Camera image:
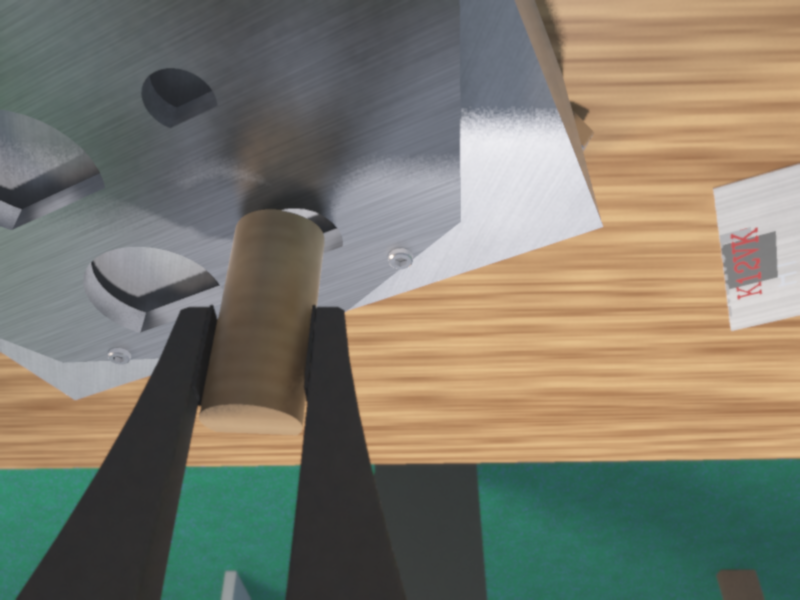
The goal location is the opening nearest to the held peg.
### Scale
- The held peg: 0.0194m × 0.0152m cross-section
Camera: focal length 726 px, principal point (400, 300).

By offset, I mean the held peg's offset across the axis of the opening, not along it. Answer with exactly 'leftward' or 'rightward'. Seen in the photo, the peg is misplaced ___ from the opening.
leftward

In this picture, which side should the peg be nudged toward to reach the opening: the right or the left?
It should be nudged toward the right.

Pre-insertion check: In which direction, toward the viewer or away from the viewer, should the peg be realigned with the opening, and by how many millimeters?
Away from the viewer, 4.1 mm

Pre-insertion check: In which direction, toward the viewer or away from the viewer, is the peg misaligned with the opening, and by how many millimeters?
Toward the viewer, 4.1 mm

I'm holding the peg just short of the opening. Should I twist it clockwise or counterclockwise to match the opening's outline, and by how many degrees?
Counterclockwise, 26 degrees.

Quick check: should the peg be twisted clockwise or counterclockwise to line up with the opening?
counterclockwise

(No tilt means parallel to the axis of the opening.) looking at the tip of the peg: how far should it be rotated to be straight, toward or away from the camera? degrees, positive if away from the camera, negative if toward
+11°

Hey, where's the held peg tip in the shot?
(280, 236)

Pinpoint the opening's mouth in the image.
(299, 241)

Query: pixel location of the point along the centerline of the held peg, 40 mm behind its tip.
(253, 409)

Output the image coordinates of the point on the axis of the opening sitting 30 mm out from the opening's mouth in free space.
(285, 348)

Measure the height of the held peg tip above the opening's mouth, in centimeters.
0.33 cm

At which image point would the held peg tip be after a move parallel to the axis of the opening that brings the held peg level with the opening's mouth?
(282, 225)

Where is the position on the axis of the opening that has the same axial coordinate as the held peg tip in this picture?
(297, 252)

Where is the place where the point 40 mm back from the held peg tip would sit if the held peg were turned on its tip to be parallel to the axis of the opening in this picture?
(257, 390)
